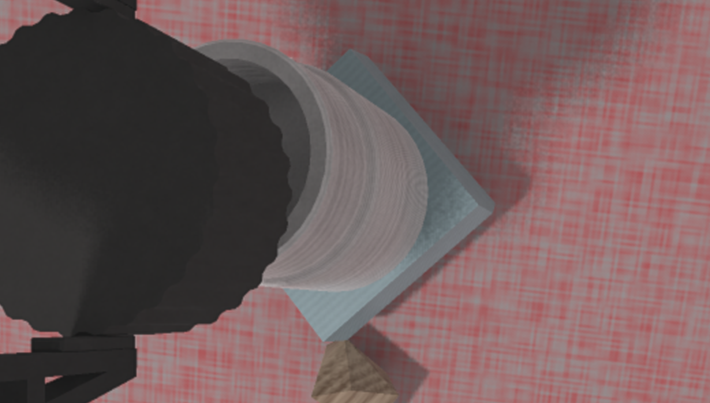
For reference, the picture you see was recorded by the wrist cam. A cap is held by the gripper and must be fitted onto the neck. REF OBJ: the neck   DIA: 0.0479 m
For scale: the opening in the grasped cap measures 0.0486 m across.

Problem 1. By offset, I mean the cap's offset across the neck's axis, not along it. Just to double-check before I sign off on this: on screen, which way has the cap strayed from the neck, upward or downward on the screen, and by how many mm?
Downward, 10 mm
